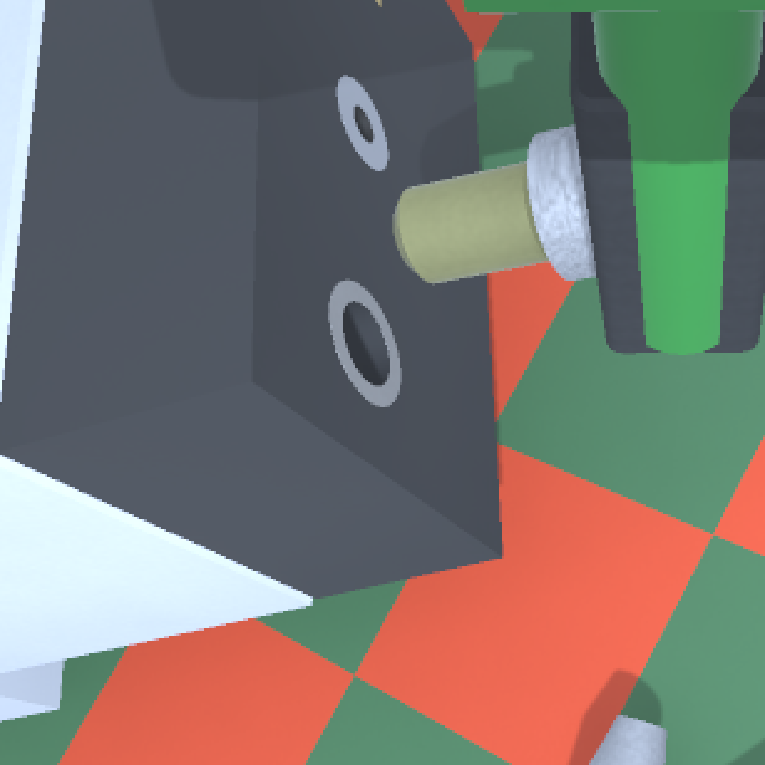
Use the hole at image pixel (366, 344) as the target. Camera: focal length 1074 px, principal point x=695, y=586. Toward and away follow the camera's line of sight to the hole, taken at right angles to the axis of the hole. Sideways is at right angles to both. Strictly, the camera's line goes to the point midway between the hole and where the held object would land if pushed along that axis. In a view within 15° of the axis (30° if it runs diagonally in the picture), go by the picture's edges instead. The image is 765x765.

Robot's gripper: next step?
Swing the gripped part's back end 4° toward the top of the picture and 4° away from the viewer, pivoting on its tip. Move the gripped part 7.9 mm toward the bottom of the picture and 8.4 mm away from the viewer. Then push it straight in.
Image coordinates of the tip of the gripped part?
x=410, y=238
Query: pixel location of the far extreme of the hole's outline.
x=384, y=337
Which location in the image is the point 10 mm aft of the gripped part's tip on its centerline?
x=514, y=217
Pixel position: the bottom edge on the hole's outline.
x=382, y=385
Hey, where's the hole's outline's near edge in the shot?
x=347, y=351
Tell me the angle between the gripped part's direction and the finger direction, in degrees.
73
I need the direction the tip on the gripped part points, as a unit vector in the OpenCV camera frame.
[-0.96, 0.10, 0.26]
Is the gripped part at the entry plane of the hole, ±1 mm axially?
No
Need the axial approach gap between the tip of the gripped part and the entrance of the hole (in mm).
11.7
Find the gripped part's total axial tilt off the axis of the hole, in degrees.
6
